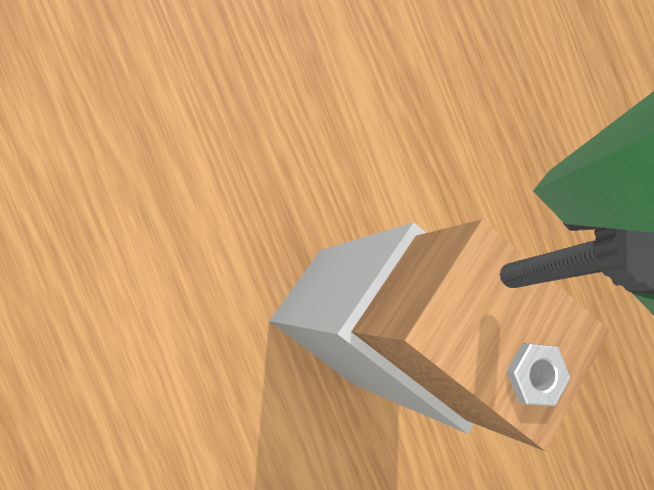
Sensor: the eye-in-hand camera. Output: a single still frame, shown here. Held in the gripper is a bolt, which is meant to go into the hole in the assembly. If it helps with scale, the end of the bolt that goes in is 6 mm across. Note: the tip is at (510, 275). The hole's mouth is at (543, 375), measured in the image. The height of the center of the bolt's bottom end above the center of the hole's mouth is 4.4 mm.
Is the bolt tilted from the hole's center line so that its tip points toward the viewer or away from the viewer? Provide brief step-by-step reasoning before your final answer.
If it were straight, the bolt would be seen about 36° from end-on
It's seen about 31° from end-on
Its rear end leans 36 - 31 = 5° toward the viewer, so its tip points away from the viewer
Answer: away

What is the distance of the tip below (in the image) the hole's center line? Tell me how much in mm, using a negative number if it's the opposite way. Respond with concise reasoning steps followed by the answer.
Tip at (510, 275), hole at (543, 375)
Gap along the axis ≈ 4.4 mm
Pushed straight in, it lands at (499, 276)
Its miss has a component of 95.5 px toward the top of the picture
Scale that way ≈ 4.17 px/mm
Offset = 95.5 / 4.17 = 22.9 mm
Answer: -22.9

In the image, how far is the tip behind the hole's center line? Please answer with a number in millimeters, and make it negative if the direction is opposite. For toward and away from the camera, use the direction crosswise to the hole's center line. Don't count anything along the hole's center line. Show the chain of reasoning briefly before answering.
Tip at (510, 275), hole at (543, 375)
Gap along the axis ≈ 4.4 mm
Pushed straight in, it lands at (499, 276)
Its miss has a component of 47.5 px toward the viewer
Scale that way ≈ 3.51 px/mm
Offset = 47.5 / 3.51 = 13.5 mm
Answer: -13.5

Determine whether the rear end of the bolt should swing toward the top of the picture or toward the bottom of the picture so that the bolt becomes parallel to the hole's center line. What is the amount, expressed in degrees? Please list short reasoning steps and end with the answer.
Tip at (510, 275)
30 mm back along its center line: (599, 255)
If it were straight, that would be at (614, 268)
The difference has a component of 11.7 px toward the top of the picture
At about 5.52 px/mm, that's 11.7 / 5.52 = 2.1 mm
Its rear end leans asin(2.1 / 30) = 4° that way, so its tip points toward the bottom of the picture
Answer: down, 4°
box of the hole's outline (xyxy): [531, 360, 556, 391]
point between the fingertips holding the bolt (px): (601, 249)
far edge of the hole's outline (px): (556, 376)
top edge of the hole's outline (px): (544, 360)
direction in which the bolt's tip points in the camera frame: [-0.21, 0.18, 0.96]
